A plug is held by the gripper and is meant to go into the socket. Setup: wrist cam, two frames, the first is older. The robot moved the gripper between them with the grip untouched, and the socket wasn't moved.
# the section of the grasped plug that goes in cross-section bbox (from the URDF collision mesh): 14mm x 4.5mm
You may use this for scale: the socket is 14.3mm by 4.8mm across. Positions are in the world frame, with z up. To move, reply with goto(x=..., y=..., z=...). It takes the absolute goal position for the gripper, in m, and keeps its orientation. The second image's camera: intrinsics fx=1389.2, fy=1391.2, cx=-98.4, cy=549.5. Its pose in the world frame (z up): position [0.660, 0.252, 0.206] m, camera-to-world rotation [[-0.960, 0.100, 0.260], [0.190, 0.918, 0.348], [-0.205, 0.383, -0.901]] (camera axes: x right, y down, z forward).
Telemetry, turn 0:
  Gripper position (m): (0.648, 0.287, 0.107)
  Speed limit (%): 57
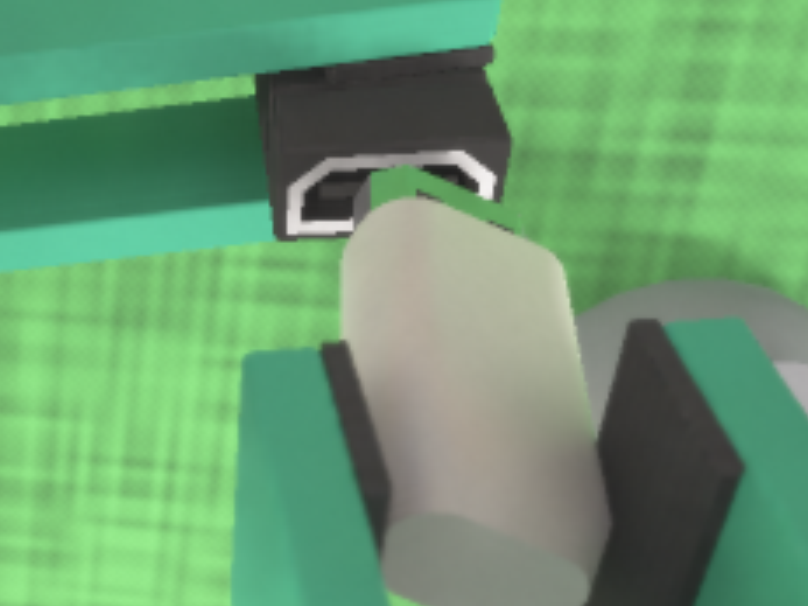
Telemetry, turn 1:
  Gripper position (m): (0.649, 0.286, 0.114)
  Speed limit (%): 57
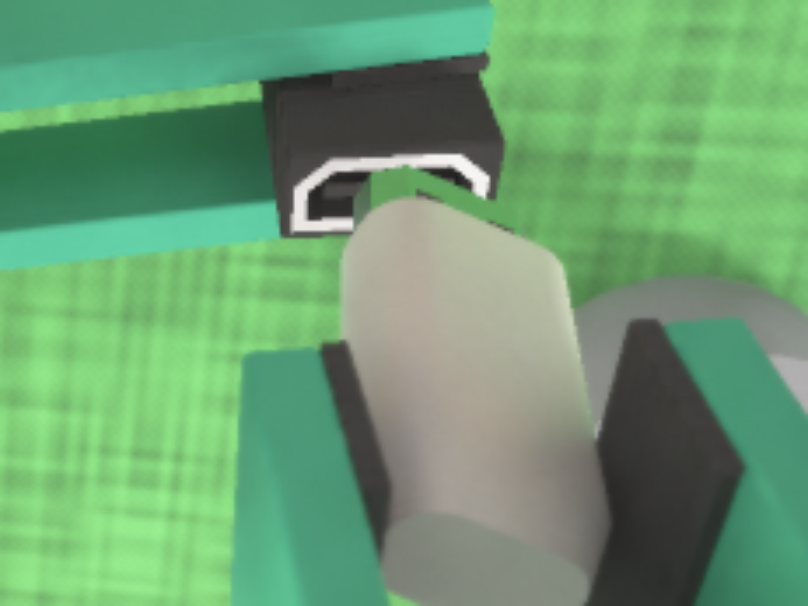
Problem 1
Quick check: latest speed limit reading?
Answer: 57%

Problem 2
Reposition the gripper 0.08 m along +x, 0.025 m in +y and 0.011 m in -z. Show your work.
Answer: Now at (0.649, 0.286, 0.114)
Move by (0.080, 0.025, -0.011)
x: 0.649 + 0.080 = 0.729
y: 0.286 + 0.025 = 0.311
z: 0.114 - 0.011 = 0.103
Answer: goto(x=0.729, y=0.311, z=0.103)

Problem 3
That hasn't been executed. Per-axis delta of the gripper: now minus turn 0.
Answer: (0.001, -0.001, 0.007)

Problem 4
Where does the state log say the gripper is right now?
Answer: (0.649, 0.286, 0.114)
